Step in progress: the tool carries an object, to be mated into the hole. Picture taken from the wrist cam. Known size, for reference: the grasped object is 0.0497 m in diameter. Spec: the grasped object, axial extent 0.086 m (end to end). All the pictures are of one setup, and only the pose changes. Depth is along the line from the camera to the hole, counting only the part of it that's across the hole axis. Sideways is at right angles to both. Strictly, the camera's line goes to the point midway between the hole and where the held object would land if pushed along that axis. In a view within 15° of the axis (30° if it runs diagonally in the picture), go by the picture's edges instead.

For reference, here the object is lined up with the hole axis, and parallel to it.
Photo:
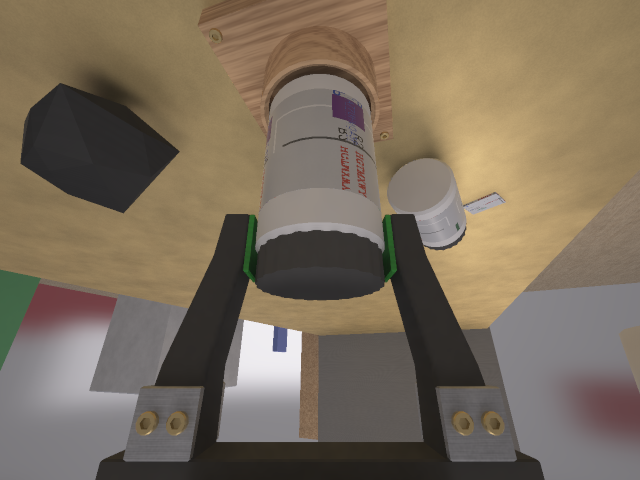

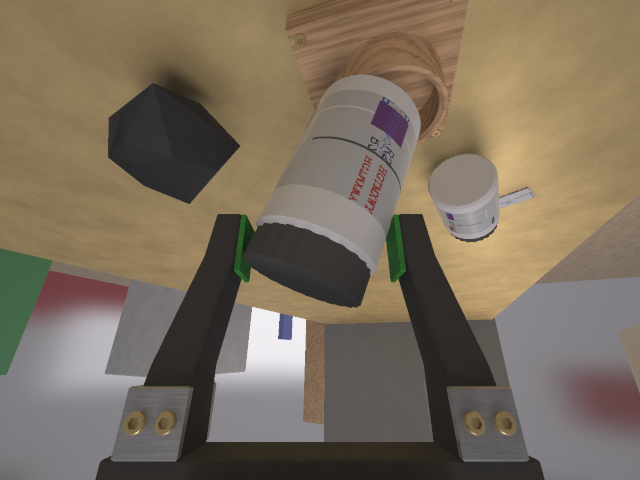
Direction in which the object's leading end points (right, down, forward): [0.36, -0.86, 0.35]

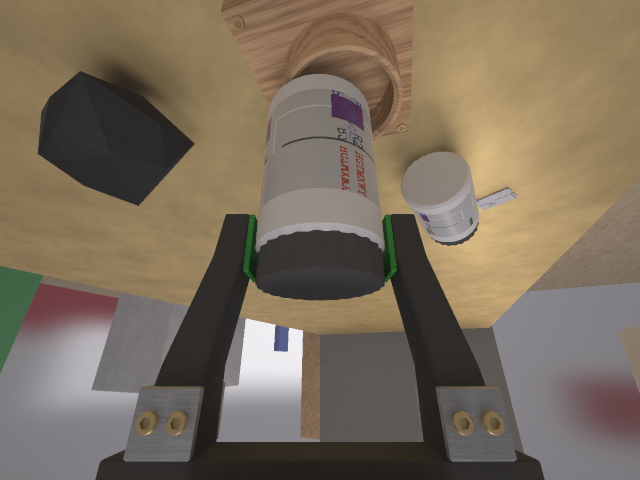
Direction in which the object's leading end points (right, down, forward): [-0.01, -0.91, 0.41]

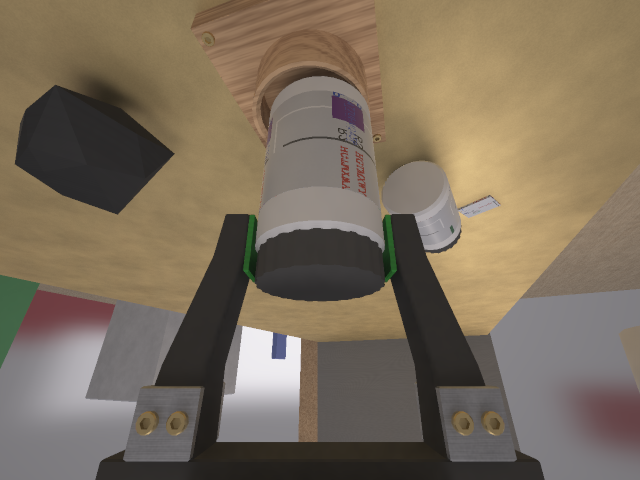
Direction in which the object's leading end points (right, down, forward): [0.00, -0.90, 0.43]

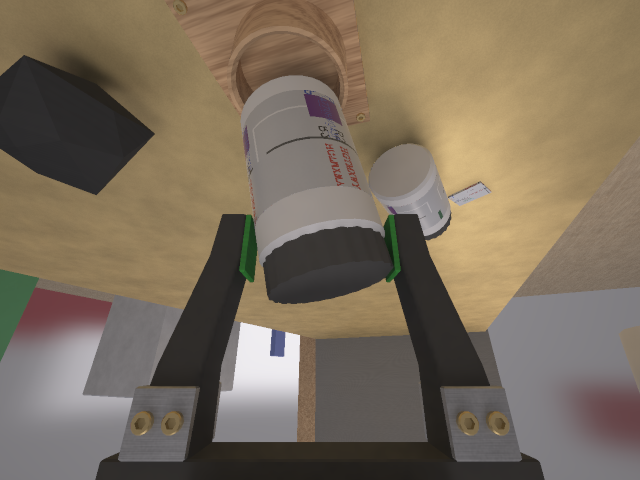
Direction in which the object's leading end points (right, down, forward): [-0.21, -0.89, 0.40]

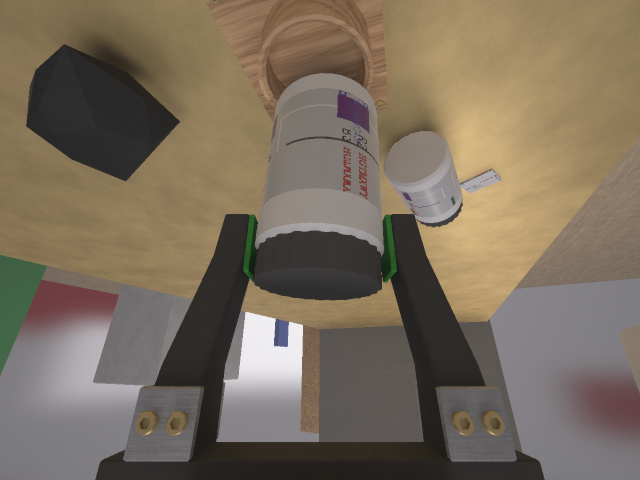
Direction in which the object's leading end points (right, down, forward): [0.05, -0.91, 0.41]

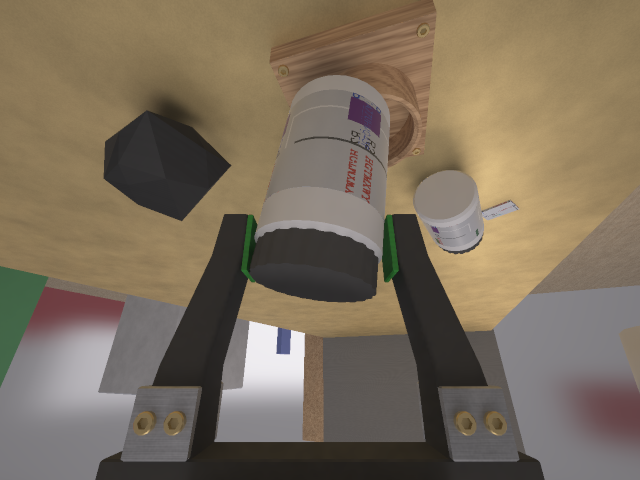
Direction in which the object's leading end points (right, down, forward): [0.15, -0.90, 0.41]

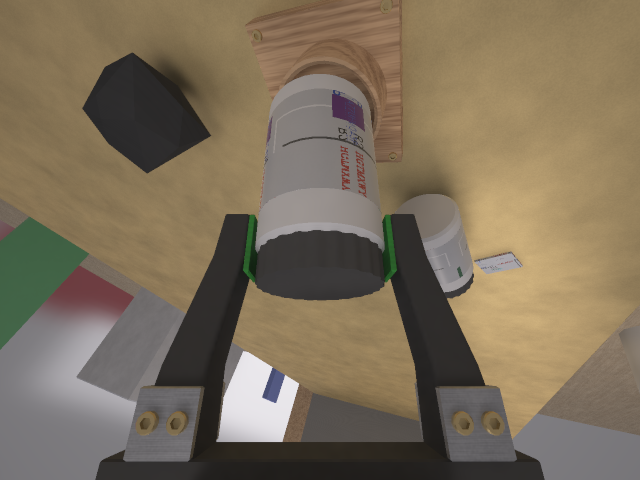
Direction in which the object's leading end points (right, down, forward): [0.00, -0.91, 0.41]
